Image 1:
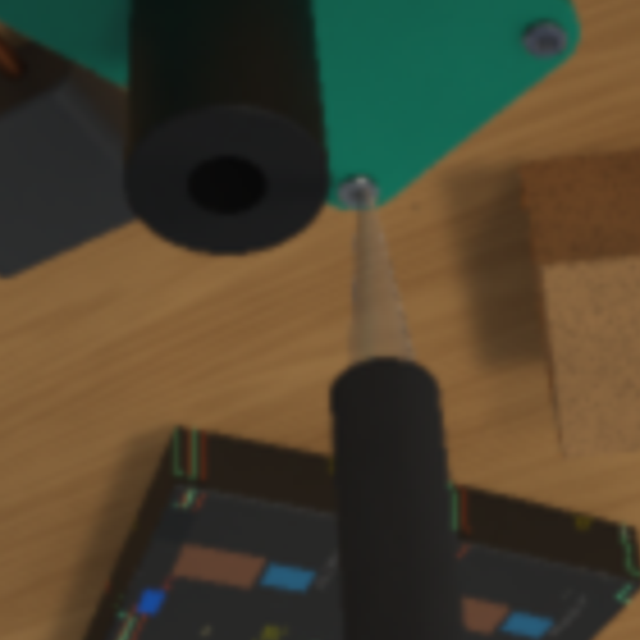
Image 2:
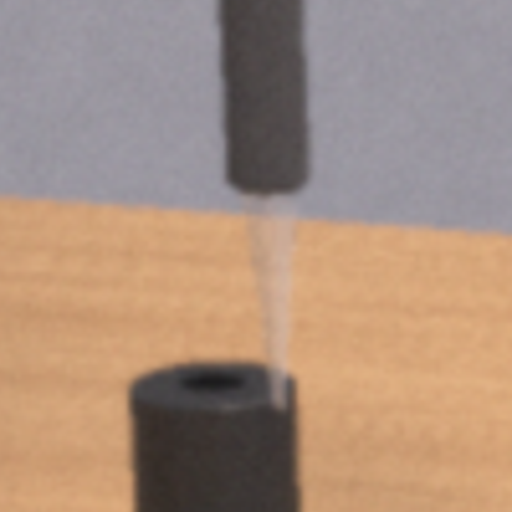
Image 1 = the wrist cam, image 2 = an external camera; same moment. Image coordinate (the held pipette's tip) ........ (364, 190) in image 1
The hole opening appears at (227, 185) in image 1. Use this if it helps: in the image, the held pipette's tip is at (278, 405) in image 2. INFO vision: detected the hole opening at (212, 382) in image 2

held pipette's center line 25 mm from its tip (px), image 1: (380, 352)
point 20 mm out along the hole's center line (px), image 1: (231, 311)
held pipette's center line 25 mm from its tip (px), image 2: (270, 222)
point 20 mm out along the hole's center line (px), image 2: (207, 239)
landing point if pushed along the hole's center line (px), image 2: (278, 406)
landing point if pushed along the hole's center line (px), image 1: (364, 189)
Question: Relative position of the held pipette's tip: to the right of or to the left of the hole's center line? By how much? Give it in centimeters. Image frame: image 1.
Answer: 1.5 cm right
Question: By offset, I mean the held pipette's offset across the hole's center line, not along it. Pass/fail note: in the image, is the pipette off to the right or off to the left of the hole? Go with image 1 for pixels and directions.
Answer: Off to the right
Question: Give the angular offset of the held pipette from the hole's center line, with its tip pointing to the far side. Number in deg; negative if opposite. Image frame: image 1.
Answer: 0
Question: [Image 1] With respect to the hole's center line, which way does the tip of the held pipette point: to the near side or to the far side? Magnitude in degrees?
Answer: 0°
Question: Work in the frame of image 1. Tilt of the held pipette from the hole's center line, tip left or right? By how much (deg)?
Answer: 0°
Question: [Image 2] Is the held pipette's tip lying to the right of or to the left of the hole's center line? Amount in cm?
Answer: 0.8 cm right
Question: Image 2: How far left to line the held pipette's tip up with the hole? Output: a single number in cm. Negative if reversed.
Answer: 0.8
